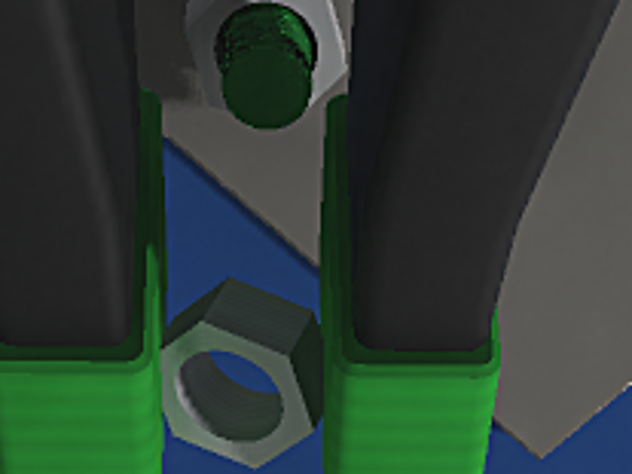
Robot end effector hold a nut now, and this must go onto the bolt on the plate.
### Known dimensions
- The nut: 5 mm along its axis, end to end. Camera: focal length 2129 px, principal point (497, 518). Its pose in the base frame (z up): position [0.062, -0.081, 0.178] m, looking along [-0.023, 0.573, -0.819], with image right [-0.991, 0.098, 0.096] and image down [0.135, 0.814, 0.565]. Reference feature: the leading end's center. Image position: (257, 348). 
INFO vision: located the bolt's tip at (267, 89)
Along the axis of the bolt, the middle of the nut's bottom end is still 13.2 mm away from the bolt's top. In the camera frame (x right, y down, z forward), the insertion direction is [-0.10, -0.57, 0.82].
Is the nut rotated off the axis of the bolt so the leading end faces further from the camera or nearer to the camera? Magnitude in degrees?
7.7° nearer
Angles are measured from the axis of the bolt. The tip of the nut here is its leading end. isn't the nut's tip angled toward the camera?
yes
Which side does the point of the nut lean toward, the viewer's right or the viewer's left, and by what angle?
The viewer's right, 19.9°
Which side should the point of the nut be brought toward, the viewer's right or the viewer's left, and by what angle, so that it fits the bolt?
The viewer's left, 19.9°
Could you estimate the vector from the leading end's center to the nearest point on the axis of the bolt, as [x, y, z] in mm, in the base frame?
[-2.5, -11.3, 0.0]
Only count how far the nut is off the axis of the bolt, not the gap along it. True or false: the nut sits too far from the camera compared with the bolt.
True
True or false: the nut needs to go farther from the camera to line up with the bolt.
False
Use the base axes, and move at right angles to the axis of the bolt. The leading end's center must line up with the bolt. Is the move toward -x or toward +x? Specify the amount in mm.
3 mm -x
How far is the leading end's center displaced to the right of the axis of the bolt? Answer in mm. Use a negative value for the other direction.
-1
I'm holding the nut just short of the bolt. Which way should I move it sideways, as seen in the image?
Right.
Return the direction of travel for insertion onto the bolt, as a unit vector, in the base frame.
[0.00, 0.00, -1.00]
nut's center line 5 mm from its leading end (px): (229, 396)
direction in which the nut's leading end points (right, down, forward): [0.25, -0.64, 0.73]
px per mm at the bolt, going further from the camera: 14.6
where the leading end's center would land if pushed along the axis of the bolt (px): (256, 250)
